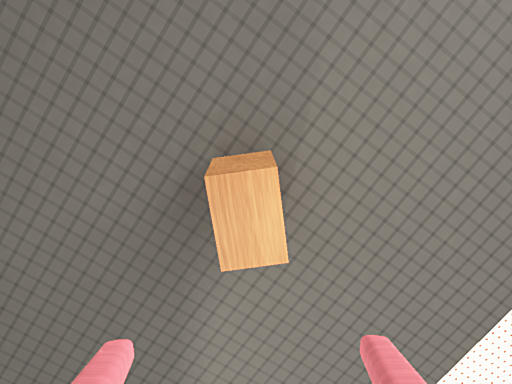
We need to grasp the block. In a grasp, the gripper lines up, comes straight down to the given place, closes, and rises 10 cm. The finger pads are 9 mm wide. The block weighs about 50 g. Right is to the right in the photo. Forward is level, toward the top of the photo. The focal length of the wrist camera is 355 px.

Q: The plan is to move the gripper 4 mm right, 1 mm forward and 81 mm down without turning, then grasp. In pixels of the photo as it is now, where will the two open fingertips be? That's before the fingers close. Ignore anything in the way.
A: (191, 232) and (318, 230)

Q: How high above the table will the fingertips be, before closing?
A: 48 mm

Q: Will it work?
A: No

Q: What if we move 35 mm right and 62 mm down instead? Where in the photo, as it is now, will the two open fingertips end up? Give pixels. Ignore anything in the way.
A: (255, 249) and (395, 248)

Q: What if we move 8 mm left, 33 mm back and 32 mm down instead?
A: (145, 362) and (307, 358)
